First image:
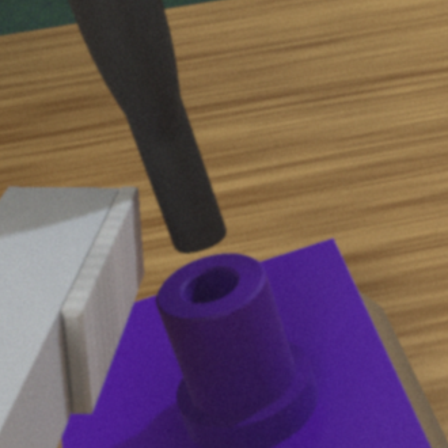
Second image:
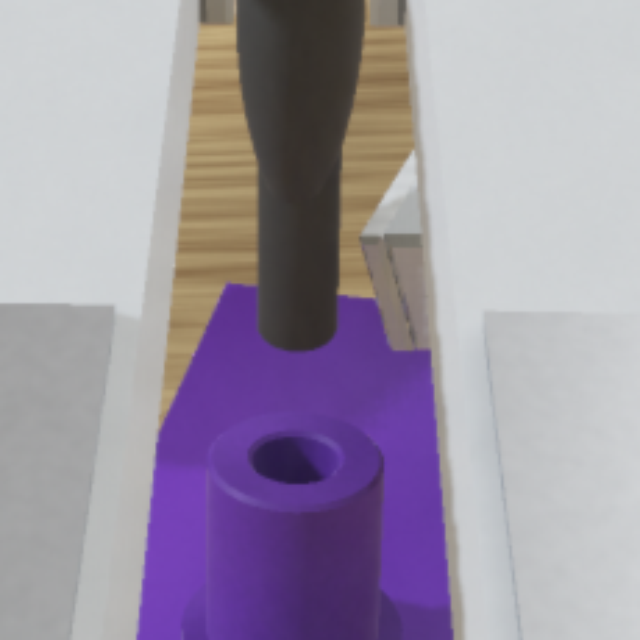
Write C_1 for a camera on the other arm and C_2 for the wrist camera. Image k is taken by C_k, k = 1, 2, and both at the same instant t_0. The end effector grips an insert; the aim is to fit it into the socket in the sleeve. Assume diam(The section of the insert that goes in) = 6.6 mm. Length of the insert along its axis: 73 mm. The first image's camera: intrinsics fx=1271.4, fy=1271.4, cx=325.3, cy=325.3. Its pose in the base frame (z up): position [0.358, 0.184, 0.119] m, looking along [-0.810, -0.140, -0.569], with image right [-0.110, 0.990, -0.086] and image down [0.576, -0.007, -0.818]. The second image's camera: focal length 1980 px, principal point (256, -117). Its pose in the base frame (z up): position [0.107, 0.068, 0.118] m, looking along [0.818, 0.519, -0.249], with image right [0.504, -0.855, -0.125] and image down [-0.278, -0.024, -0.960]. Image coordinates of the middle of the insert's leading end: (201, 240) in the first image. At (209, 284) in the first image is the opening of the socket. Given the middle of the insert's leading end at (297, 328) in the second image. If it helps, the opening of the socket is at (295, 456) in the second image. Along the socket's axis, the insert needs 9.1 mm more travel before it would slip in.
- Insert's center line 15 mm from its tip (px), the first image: (159, 124)
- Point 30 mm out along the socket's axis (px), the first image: (135, 70)
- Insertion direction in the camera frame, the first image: [0.22, 0.78, 0.58]
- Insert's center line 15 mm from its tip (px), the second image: (299, 172)
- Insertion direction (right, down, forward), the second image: [-0.01, 0.96, 0.28]
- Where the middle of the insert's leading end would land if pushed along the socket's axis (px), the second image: (295, 426)
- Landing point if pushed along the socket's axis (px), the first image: (221, 301)
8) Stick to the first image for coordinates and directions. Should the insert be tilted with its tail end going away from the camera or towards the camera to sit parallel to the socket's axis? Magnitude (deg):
8.0 degrees towards
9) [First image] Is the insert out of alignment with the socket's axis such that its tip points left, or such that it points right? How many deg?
0.7 degrees right
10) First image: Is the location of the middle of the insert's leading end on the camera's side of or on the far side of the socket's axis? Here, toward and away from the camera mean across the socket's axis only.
Camera's side
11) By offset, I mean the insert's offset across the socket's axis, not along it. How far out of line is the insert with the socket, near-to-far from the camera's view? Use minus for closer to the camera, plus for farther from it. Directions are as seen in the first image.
-4.5 mm
